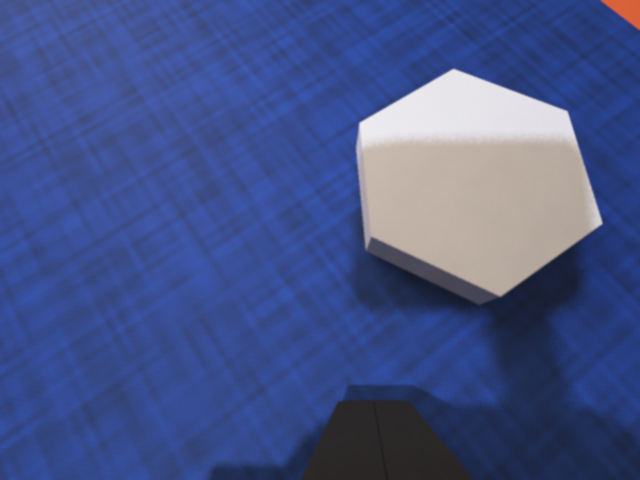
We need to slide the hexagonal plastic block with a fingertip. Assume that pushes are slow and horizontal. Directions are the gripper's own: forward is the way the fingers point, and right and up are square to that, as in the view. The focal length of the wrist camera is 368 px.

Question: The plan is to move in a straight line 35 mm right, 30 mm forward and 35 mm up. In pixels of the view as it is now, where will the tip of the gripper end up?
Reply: [502, 209]

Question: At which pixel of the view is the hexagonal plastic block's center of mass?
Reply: [465, 181]

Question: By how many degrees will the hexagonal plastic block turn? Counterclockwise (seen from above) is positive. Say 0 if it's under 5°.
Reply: 30
